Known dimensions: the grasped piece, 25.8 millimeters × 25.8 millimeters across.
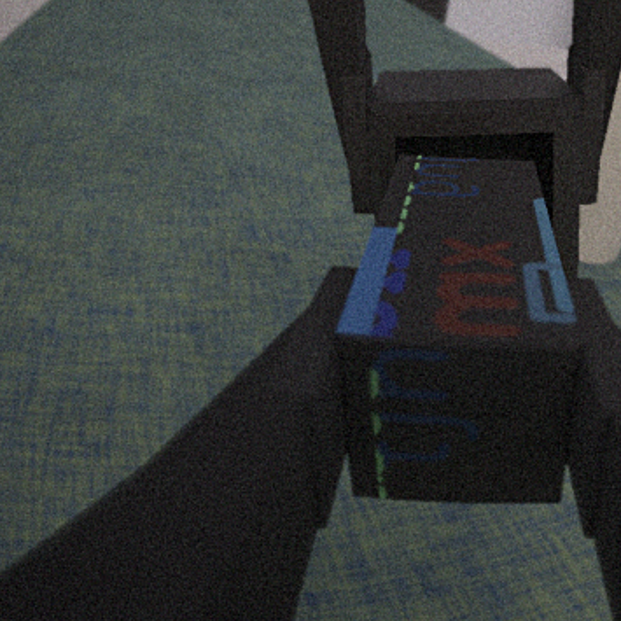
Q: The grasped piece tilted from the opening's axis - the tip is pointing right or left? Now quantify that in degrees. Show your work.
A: Tip at (464, 218)
50 mm back along its center line: (459, 368)
If it were straight, that would be at (486, 364)
The difference has a component of 27.4 px left
At about 7.74 px/mm, that's 27.4 / 7.74 = 3.5 mm
Its back end leans asin(3.5 / 50) = 4° that way, so its tip points right
Answer: Right, 4 degrees

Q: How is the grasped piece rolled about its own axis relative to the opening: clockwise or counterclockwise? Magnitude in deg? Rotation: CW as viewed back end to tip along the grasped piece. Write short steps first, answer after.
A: Across its tip, its midline runs from (402, 215) to (526, 221)
Matched to the opening, that would run from (402, 219) to (526, 217)
So it's rolled about 4° clockwise
Answer: Clockwise, 4 degrees

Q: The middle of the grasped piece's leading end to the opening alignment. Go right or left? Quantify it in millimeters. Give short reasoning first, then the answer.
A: Tip at (464, 218), opening at (476, 209)
Gap along the axis ≈ 12.1 mm
Pushed straight in, it lands at (461, 197)
Its miss has a component of 13.0 px left
Scale that way ≈ 4.62 px/mm
Offset = 13.0 / 4.62 = 2.8 mm
Answer: Right, 2.8 mm

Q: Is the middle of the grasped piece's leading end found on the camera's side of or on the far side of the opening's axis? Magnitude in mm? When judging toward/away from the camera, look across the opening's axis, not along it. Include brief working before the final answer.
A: Tip at (464, 218), opening at (476, 209)
Gap along the axis ≈ 12.1 mm
Pushed straight in, it lands at (461, 197)
Its miss has a component of 14.2 px towards the camera
Scale that way ≈ 4.27 px/mm
Offset = 14.2 / 4.27 = 3.3 mm
Answer: Camera's side, 3.3 mm

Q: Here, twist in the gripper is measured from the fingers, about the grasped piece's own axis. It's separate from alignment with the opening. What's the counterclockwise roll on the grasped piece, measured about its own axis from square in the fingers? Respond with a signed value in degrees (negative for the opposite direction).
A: 0
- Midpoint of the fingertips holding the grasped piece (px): (460, 329)
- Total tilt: 4 degrees
